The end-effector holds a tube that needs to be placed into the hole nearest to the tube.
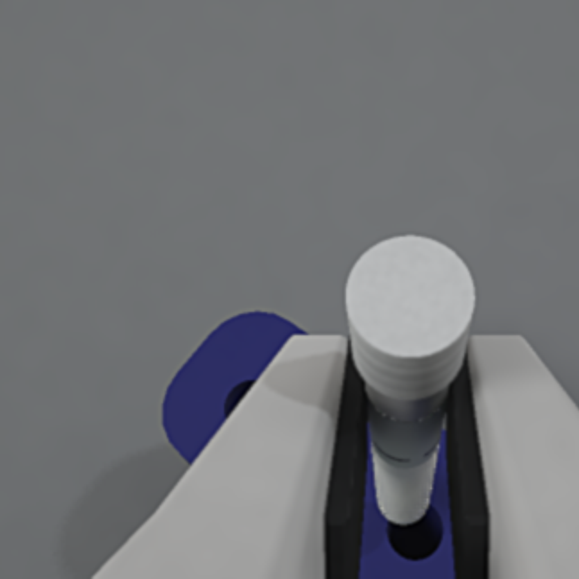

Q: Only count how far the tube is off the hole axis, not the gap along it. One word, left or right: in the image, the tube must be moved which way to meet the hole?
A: right
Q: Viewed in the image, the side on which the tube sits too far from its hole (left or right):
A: Left
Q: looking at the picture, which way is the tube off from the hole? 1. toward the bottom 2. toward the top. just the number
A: 2
